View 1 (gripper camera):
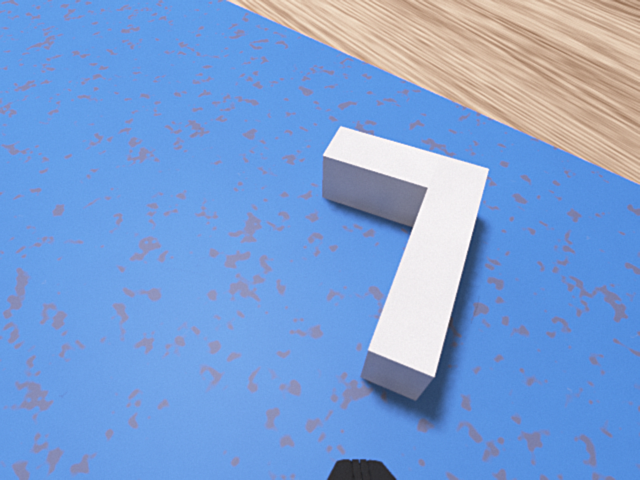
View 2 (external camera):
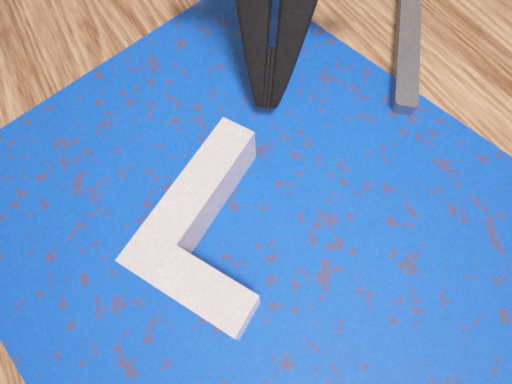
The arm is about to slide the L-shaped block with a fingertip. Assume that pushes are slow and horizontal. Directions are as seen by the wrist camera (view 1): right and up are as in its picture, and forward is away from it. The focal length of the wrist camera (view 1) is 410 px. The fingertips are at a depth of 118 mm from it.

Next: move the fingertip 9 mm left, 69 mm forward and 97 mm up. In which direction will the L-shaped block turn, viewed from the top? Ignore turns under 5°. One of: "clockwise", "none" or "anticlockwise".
clockwise
